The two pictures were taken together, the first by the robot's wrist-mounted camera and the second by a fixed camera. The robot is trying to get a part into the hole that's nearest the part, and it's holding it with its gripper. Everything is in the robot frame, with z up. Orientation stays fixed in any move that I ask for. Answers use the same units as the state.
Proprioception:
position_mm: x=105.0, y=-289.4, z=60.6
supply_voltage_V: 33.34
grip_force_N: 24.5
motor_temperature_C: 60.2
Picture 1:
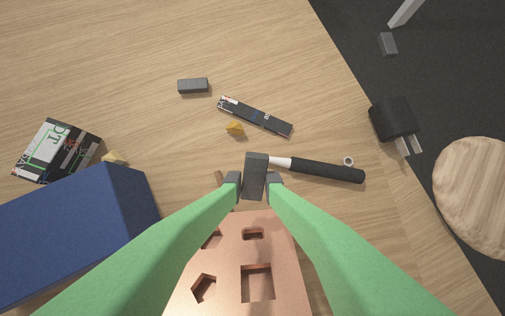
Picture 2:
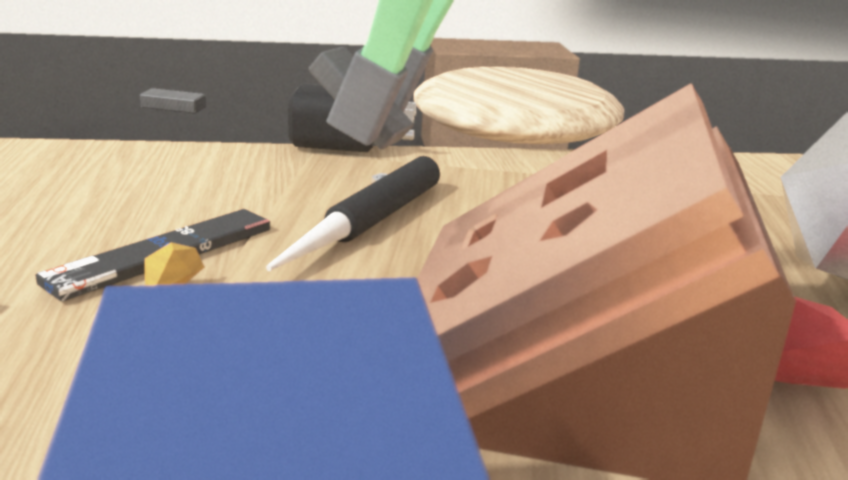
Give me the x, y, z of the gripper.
x=105.0, y=-289.4, z=60.6
